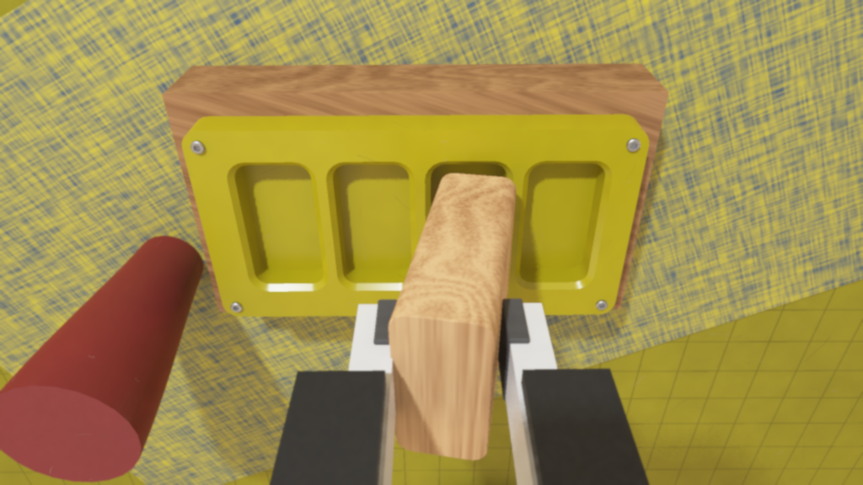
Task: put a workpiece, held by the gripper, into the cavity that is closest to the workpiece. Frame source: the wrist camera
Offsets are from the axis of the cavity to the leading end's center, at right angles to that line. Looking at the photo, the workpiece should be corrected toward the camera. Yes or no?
No

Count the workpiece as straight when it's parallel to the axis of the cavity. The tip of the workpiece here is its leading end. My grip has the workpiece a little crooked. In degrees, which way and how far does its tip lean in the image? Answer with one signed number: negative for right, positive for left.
-11°

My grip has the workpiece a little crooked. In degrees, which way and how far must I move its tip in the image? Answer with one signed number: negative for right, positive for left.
11°

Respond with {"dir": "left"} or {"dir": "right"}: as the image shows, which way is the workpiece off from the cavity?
{"dir": "right"}

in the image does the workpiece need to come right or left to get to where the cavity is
left
